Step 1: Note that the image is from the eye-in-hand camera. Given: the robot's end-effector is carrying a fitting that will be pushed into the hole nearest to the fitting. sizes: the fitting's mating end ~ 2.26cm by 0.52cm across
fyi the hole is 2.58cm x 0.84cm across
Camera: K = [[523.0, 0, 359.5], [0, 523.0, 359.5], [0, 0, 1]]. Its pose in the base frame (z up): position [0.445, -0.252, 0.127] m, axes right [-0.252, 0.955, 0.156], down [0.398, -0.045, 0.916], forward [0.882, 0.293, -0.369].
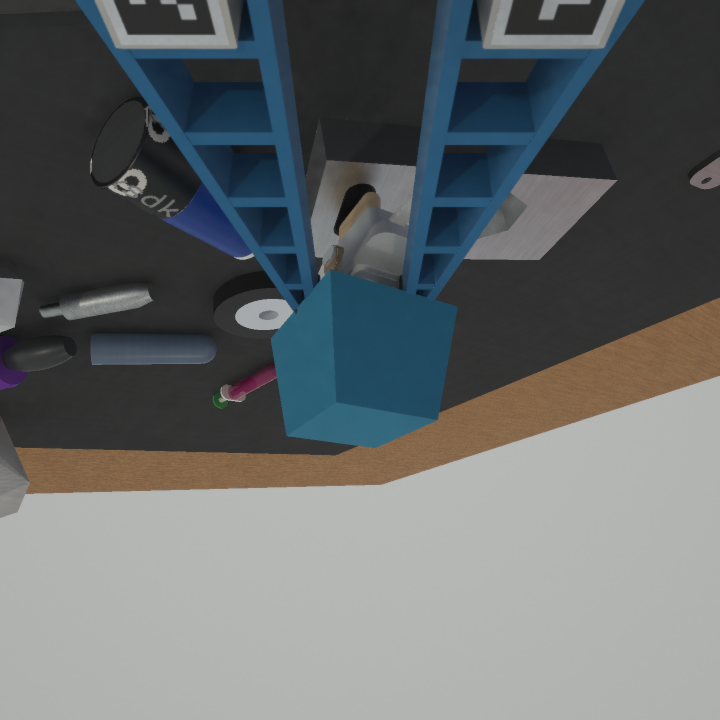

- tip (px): (358, 212)
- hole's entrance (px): (353, 212)
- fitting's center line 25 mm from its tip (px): (358, 278)
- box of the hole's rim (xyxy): [335, 185, 372, 235]
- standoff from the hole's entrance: 4 mm
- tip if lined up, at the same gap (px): (355, 221)
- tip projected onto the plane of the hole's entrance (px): (356, 203)
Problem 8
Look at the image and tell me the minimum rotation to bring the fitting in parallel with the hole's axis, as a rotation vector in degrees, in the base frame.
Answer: [-9, 0, 0]
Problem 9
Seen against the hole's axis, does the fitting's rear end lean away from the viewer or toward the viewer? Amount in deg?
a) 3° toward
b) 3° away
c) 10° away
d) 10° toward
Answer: a
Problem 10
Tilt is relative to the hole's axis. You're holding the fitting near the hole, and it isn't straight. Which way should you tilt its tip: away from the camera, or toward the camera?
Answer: toward
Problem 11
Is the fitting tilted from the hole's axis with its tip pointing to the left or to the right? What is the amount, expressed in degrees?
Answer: 9° right
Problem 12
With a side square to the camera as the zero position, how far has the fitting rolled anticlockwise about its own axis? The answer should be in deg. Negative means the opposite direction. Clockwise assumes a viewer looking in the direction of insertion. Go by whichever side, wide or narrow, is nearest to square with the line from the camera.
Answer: -28
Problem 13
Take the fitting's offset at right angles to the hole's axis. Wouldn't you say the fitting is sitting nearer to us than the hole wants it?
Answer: Yes
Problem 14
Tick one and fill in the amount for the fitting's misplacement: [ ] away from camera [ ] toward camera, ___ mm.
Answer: Toward camera, 4 mm
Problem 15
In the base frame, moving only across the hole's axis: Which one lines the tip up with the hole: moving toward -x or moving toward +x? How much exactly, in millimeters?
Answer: 4 mm +x
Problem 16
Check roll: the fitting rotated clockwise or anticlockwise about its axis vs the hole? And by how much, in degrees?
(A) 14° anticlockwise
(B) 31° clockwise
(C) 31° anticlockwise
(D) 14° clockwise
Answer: D
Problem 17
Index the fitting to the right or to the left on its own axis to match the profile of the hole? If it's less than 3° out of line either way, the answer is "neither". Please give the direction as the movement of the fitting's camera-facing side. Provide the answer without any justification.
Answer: left
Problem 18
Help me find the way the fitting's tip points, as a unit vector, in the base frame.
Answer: [0.00, 0.16, -0.99]
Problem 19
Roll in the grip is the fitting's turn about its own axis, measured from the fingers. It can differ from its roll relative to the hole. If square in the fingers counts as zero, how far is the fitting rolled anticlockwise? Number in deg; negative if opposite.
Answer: -28
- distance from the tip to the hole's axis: 4 mm
